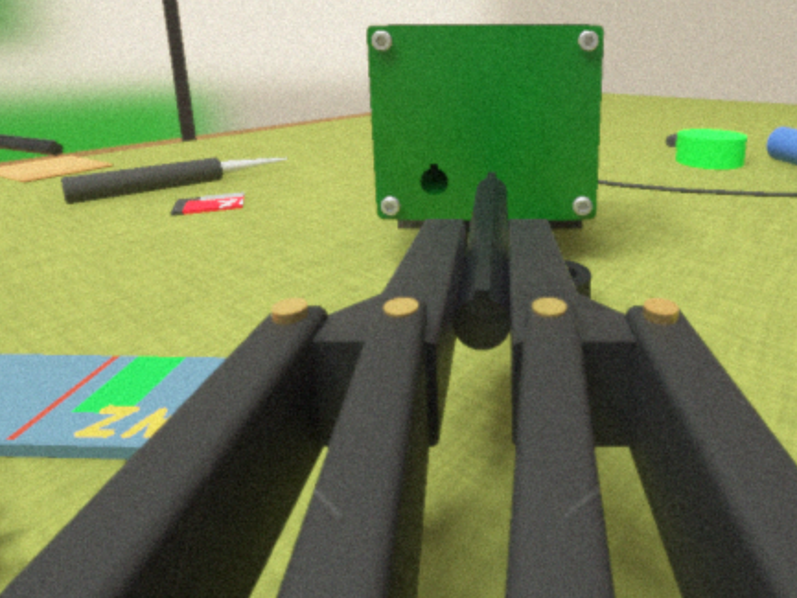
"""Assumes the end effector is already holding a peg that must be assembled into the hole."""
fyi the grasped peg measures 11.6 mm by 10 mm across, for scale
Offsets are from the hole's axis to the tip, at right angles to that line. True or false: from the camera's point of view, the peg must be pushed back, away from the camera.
True

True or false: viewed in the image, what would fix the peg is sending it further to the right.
False

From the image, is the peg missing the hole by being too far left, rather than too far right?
No
